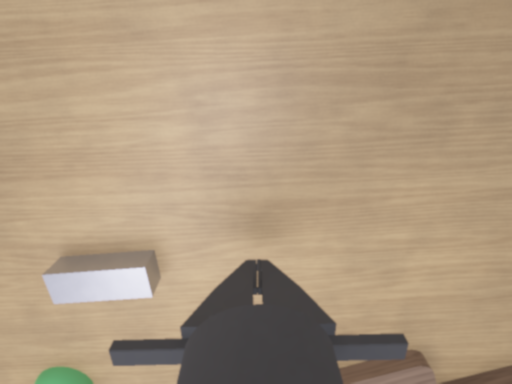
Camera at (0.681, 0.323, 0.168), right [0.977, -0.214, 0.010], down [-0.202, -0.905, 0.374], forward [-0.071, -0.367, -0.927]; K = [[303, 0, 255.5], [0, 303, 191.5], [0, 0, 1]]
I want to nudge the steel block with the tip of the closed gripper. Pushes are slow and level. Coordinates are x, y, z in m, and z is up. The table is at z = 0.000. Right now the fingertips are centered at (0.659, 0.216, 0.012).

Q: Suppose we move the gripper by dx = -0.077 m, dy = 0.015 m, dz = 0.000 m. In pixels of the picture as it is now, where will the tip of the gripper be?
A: (128, 264)

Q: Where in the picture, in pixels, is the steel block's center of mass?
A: (105, 276)

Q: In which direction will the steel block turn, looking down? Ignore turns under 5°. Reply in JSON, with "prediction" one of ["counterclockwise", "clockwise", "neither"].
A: {"prediction": "counterclockwise"}

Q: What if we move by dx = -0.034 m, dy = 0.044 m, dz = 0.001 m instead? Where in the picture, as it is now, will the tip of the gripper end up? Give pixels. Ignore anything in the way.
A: (181, 210)
